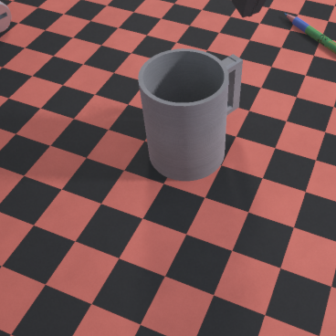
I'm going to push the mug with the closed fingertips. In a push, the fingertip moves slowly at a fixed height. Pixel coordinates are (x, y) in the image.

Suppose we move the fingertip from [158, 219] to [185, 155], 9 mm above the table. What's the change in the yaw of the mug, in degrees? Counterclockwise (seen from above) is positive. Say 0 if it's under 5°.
0
